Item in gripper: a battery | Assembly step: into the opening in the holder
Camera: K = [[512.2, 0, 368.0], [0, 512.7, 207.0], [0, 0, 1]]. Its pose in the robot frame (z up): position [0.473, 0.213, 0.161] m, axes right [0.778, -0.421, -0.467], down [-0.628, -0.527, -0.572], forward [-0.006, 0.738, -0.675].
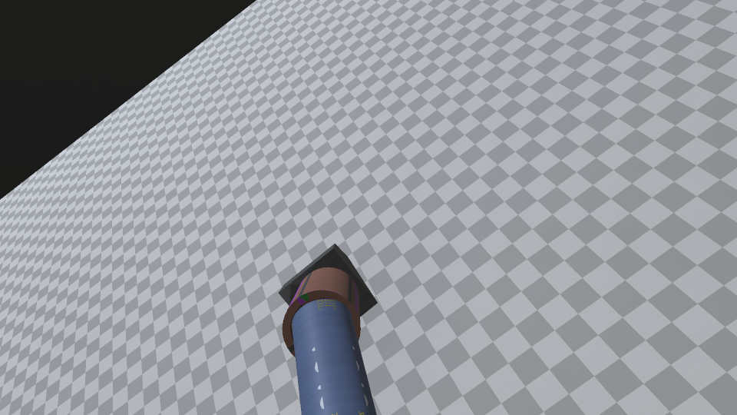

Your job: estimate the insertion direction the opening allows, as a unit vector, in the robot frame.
[0.00, 0.77, -0.63]

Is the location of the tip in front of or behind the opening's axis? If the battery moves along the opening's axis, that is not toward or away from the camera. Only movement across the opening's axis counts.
In front

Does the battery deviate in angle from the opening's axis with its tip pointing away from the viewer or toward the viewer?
Toward

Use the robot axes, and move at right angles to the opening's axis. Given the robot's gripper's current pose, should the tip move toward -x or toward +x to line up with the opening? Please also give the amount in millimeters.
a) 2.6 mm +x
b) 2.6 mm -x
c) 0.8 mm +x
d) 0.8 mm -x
b

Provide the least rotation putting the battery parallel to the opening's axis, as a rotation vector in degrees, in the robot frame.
[-28, 6, 7]

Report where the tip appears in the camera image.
(322, 321)

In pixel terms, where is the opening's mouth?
(321, 328)

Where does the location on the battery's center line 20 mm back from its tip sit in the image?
(331, 372)

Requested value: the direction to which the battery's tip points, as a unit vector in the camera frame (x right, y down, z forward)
[-0.20, -0.51, 0.84]

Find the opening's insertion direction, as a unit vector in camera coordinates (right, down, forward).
[-0.03, -0.05, 1.00]

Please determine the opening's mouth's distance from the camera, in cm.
16.5 cm

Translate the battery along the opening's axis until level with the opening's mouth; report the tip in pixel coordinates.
(322, 317)
